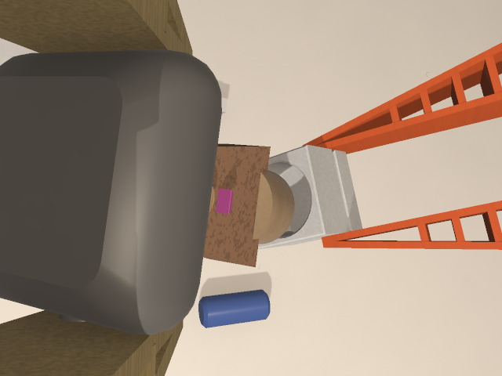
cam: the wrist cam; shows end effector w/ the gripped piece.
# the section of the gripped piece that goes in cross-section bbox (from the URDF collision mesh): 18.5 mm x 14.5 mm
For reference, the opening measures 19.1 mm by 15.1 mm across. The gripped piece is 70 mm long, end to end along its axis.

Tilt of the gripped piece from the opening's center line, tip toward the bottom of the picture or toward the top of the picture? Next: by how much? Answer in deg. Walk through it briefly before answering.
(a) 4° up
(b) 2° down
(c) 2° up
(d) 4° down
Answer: Tip at (260, 206)
50 mm back along its center line: (136, 189)
If it were straight, that would be at (87, 208)
The difference has a component of 18.9 px toward the top of the picture
At about 6.17 px/mm, that's 18.9 / 6.17 = 3.1 mm
Its rear end leans asin(3.1 / 50) = 4° that way, so its tip points toward the bottom of the picture
Final answer: d
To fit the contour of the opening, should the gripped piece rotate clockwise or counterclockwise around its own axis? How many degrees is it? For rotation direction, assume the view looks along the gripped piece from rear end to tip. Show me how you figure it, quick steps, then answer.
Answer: Across its tip, its midline runs from (256, 241) to (265, 172)
Matched to the opening, that would run from (267, 241) to (254, 173)
So it's rolled about 19° clockwise
Final answer: counterclockwise, 19°
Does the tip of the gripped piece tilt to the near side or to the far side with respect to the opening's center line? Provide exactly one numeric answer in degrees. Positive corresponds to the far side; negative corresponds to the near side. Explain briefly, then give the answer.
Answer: If it were straight, the gripped piece would be seen about 35° from end-on
It's seen about 23° from end-on
Its rear end leans 35 - 23 = 12° to the near side, so its tip points to the far side
Final answer: 12
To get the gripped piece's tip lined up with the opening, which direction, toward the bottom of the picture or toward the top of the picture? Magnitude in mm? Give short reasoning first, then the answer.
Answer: Tip at (260, 206), opening at (277, 199)
Gap along the axis ≈ 4.9 mm
Pushed straight in, it lands at (271, 206)
Its miss has a component of 7.3 px toward the bottom of the picture
Scale that way ≈ 3.89 px/mm
Offset = 7.3 / 3.89 = 1.9 mm
Final answer: up, 1.9 mm
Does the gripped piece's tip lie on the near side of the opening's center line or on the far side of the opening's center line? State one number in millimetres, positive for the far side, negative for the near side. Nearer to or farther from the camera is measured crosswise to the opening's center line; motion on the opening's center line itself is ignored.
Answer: 1.8
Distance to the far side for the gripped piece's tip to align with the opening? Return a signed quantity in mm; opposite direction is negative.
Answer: -1.8
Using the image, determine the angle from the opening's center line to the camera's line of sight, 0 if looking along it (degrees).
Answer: 33°
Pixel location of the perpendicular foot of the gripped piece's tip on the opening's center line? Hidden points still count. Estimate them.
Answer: (266, 199)
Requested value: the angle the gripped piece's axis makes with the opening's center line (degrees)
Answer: 13°
